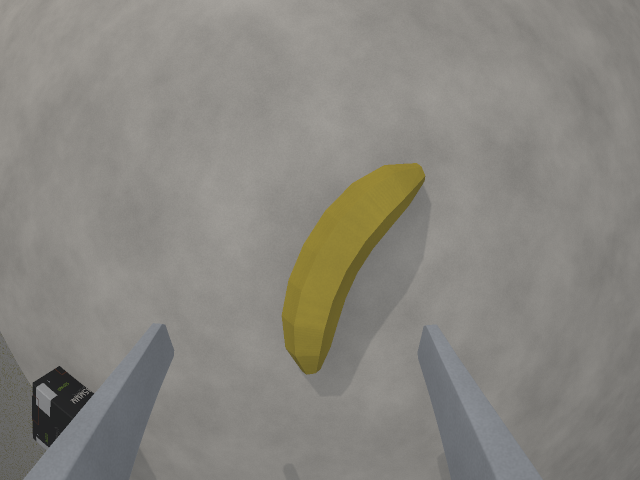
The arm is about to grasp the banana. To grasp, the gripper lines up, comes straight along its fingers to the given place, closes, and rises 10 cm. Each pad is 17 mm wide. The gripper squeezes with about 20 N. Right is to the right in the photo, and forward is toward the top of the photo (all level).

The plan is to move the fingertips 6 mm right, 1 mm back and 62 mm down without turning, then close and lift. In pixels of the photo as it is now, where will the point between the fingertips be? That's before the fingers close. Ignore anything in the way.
(312, 301)

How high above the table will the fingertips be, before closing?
4 mm

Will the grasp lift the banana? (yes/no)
yes
